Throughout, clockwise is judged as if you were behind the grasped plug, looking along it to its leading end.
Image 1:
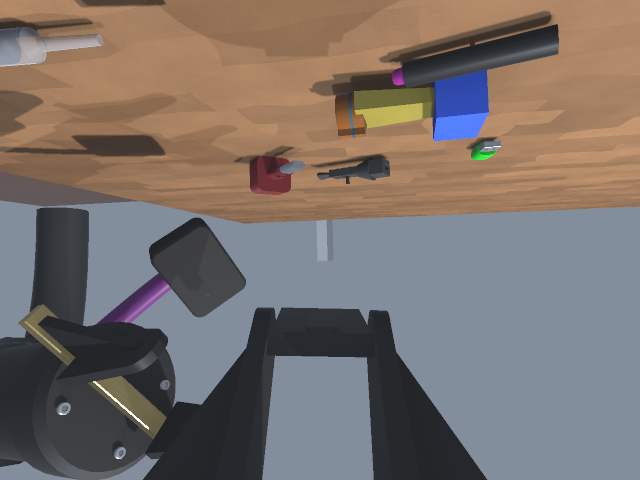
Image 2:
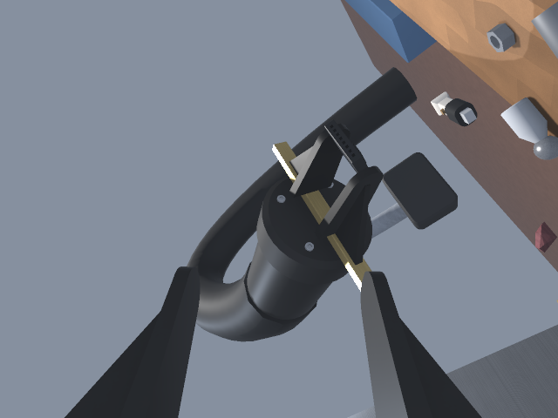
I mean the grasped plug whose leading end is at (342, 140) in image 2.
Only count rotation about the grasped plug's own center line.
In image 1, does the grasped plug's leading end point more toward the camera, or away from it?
Away
